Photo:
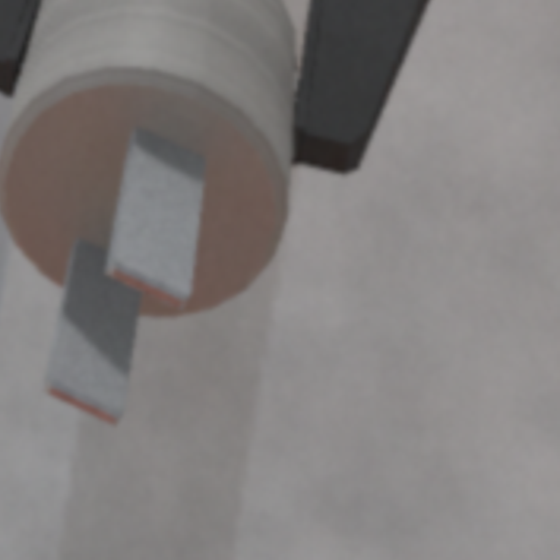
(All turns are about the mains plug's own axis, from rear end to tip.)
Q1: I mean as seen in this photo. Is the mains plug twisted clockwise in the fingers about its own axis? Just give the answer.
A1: Yes

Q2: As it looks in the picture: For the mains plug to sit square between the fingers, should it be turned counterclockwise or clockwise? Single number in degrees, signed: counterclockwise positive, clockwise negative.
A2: +15

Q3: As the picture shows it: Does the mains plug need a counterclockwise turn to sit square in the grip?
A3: Yes

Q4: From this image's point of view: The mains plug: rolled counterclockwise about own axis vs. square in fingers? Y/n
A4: No
